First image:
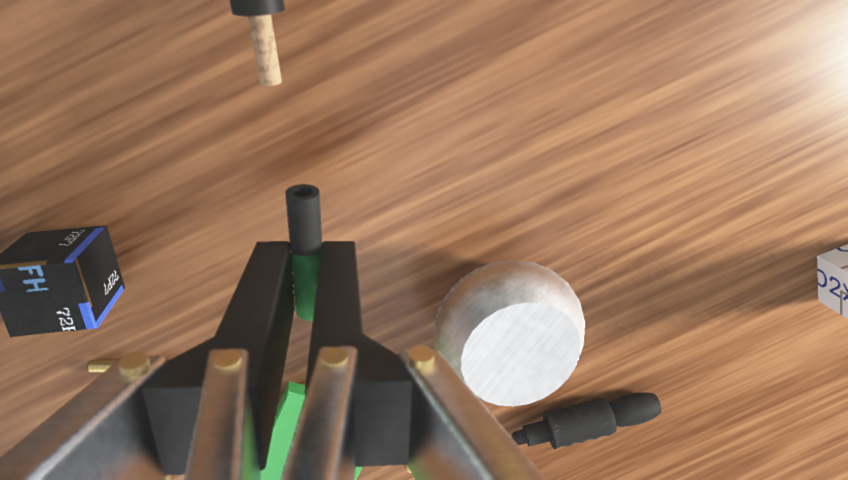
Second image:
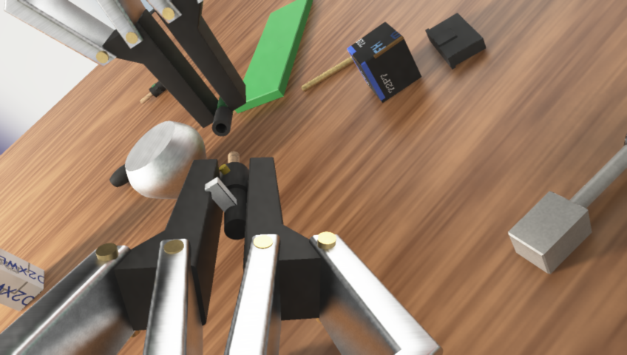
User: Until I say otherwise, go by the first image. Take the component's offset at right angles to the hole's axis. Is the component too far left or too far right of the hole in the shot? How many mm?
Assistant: Left, 5 mm

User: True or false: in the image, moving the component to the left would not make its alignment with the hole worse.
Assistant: False

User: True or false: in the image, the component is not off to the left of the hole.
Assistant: False

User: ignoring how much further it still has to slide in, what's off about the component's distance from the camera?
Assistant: it's too far

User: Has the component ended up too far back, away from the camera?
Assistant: Yes

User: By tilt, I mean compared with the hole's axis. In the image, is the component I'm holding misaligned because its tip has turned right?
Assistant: Yes

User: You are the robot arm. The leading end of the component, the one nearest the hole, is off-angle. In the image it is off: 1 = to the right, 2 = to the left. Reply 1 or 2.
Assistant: 1

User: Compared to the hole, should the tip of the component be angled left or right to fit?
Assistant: Left.
